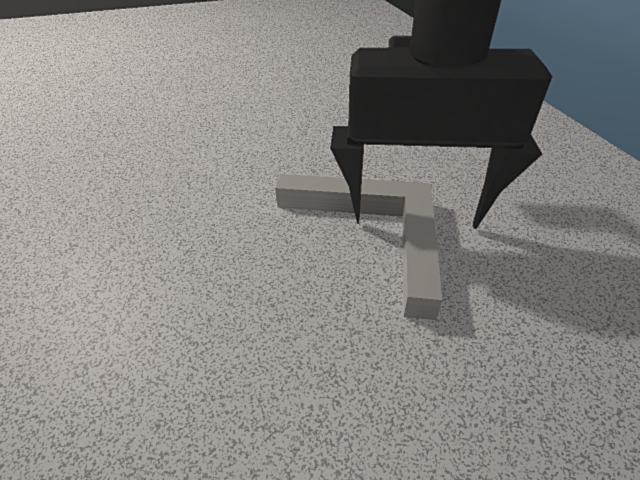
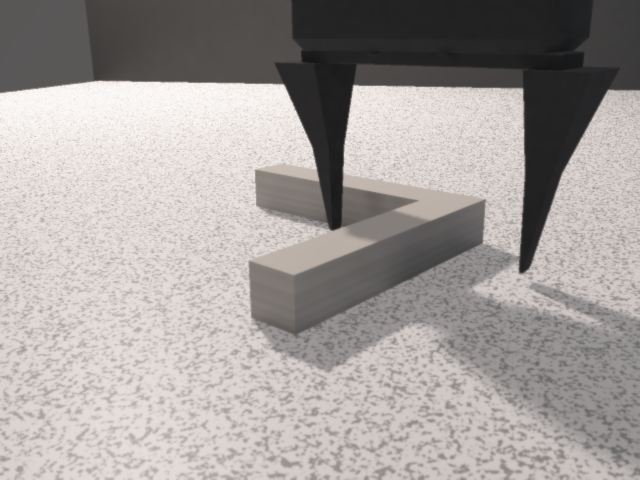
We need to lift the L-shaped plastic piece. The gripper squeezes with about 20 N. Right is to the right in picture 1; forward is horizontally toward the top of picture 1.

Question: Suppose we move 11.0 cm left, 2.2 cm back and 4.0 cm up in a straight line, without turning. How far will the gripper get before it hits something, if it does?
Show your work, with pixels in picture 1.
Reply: Path of the gripper's tip: (415, 224) to (286, 206)
Height above the table: 0.4 cm to 4.4 cm
After 4.2 cm, a finger hits the L-shaped plastic piece at (433, 213).
Answer: About 4.2 cm
